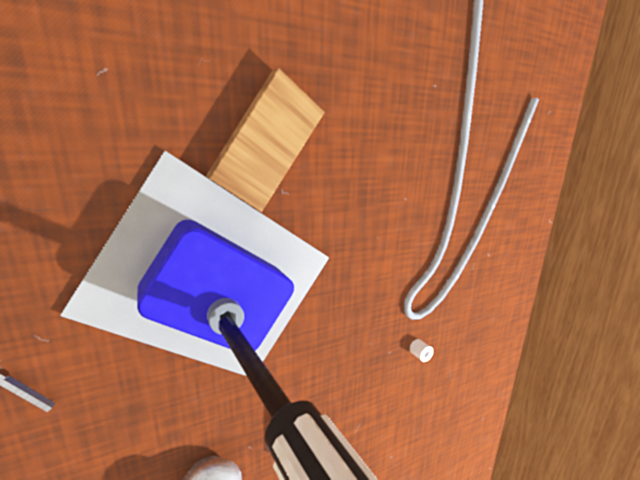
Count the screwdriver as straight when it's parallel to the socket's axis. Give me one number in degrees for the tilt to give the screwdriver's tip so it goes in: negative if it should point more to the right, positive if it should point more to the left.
-4°

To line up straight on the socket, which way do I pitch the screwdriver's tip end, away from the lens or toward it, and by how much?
Away from the lens, 4°

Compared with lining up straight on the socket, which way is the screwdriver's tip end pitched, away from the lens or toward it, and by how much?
Toward the lens, 4°

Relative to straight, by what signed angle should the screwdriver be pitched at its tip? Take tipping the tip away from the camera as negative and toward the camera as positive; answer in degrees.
-4°

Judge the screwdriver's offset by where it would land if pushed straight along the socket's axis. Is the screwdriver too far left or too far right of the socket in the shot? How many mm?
Left, 1.7 mm

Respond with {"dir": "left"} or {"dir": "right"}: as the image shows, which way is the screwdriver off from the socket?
{"dir": "left"}

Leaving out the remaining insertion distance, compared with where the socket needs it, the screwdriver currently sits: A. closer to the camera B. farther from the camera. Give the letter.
A

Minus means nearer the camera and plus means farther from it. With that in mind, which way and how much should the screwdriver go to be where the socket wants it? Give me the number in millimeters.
+1.9 mm
